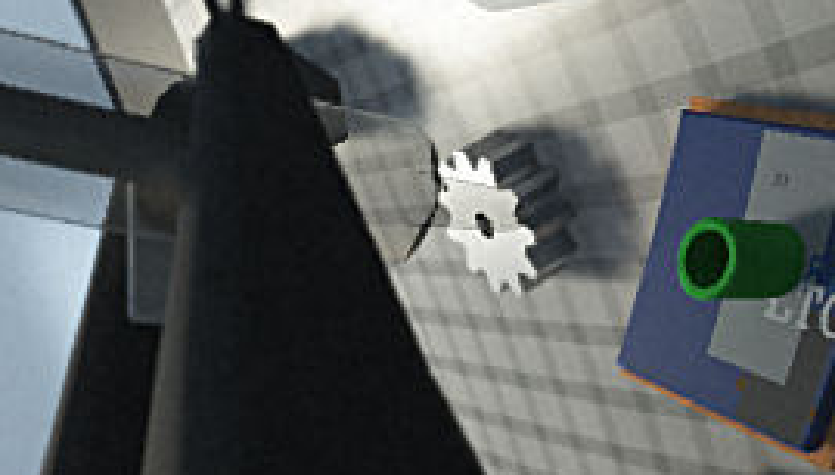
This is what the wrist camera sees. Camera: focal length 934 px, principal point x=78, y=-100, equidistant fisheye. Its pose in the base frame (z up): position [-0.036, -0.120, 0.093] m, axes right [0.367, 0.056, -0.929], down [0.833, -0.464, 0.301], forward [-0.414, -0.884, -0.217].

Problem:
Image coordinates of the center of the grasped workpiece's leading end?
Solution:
x=513, y=211

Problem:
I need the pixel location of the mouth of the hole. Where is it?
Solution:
x=706, y=258

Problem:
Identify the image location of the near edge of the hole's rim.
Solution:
x=729, y=260

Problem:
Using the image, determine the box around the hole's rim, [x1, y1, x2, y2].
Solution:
[684, 229, 729, 288]

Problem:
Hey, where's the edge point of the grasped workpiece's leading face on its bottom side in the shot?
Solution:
x=510, y=231

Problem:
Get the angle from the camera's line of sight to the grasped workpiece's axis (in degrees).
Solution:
46°

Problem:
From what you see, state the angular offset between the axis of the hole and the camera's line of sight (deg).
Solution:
37°

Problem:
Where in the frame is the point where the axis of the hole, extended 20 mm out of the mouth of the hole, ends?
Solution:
x=585, y=252

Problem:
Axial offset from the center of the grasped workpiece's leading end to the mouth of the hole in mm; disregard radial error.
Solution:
28.2 mm

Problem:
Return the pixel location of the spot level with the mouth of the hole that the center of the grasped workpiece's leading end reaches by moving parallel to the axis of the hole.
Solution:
x=694, y=228

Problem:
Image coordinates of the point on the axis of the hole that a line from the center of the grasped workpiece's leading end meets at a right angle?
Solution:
x=524, y=247

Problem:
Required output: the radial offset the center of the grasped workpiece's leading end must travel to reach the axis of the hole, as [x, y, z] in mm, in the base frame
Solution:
[3.4, 1.6, 1.5]

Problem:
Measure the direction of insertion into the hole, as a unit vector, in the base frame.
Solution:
[0.48, -0.23, -0.85]

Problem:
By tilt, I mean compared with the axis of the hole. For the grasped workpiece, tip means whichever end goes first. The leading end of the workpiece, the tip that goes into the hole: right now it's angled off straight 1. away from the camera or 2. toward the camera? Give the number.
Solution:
1

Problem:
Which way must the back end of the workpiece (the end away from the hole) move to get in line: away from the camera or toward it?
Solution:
Away from the camera

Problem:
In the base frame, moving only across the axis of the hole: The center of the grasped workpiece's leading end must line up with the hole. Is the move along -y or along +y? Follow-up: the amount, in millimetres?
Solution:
+y, 1.6 mm

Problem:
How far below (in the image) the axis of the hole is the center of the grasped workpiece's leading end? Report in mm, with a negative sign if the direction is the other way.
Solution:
-3.3

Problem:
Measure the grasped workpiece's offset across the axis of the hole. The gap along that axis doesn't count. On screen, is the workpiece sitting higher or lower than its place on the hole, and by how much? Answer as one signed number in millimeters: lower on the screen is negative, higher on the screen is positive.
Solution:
+3.3 mm

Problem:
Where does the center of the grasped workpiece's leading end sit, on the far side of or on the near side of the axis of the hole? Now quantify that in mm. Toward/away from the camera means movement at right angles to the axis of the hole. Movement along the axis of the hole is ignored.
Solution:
Far side, 2.4 mm
